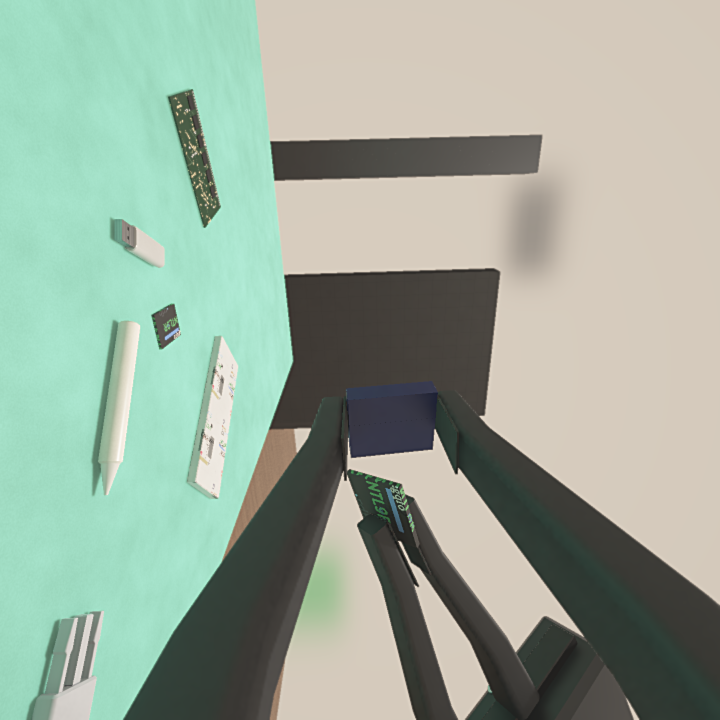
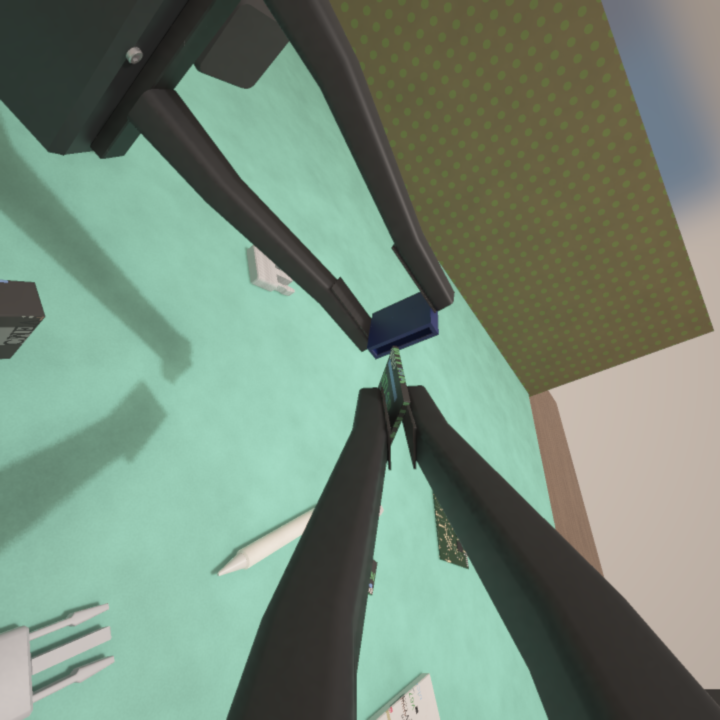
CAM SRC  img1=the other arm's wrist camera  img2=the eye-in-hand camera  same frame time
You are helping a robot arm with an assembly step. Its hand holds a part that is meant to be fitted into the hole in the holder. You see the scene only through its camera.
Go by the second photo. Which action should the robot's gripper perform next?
Swing the part's tail end 8 degrees left and 11 degrees away from the camera, pivoting on its leading end. Roll it 41 degrees clockwise, as seen from its tail end. Move the part 5.2 mm right and 3.8 mm towards the camera. Then slide it straight in.

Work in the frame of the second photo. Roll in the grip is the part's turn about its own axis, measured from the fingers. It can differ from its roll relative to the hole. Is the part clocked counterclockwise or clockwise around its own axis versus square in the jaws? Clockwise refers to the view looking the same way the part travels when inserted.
Clockwise

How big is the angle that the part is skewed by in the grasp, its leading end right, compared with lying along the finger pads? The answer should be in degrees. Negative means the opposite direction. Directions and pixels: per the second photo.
-1
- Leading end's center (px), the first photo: (372, 477)
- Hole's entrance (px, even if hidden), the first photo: (390, 447)
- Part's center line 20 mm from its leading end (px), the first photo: (385, 515)
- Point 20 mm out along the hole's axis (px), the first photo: (389, 488)
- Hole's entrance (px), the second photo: (401, 342)
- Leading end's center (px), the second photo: (385, 372)
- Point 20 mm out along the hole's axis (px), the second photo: (399, 378)
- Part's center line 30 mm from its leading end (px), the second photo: (393, 426)
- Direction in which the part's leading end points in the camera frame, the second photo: [-0.04, -0.55, 0.83]
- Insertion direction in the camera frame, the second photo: [0.11, -0.70, 0.71]
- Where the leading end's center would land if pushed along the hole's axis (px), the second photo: (388, 348)
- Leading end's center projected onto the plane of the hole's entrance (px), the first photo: (372, 448)

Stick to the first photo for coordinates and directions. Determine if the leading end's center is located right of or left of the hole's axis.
Left

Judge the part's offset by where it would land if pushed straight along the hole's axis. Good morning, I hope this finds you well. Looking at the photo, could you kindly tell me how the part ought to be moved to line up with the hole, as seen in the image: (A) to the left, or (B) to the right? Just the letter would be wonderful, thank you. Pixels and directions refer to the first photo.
B

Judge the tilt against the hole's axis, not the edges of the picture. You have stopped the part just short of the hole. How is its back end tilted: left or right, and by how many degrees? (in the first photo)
Right, 14°

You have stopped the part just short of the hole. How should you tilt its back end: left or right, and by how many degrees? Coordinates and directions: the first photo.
Left, 14°

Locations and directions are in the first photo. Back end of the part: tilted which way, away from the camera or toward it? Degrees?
Toward the camera, 2°

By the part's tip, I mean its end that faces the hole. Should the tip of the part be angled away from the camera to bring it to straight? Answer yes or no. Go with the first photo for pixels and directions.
no
